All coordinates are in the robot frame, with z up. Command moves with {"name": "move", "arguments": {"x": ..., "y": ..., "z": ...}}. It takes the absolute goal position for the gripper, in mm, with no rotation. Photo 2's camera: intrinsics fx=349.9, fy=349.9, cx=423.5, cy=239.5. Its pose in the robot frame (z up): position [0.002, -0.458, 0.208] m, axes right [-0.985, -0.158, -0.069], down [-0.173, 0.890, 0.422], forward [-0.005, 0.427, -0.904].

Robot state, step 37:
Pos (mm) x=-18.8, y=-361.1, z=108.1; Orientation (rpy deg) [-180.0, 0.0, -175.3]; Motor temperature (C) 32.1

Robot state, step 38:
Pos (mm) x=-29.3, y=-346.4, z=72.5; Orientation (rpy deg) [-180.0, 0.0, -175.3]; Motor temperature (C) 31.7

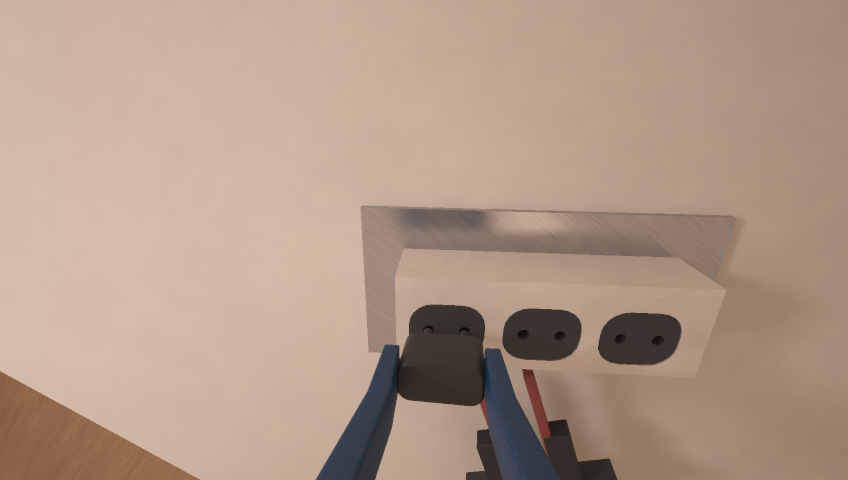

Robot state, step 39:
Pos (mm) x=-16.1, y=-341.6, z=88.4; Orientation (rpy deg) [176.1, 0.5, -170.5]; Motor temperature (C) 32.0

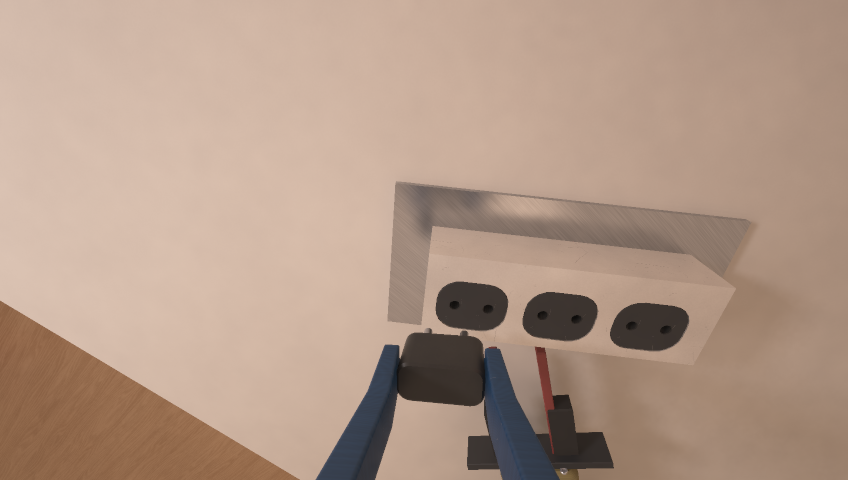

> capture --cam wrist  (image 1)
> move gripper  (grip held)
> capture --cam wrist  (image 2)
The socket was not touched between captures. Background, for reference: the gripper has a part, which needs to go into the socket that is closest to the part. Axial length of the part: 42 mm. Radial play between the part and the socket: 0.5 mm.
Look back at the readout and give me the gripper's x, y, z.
x=-16.1, y=-341.6, z=88.4
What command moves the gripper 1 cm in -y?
{"name": "move", "arguments": {"x": -16.1, "y": -351.6, "z": 88.4}}
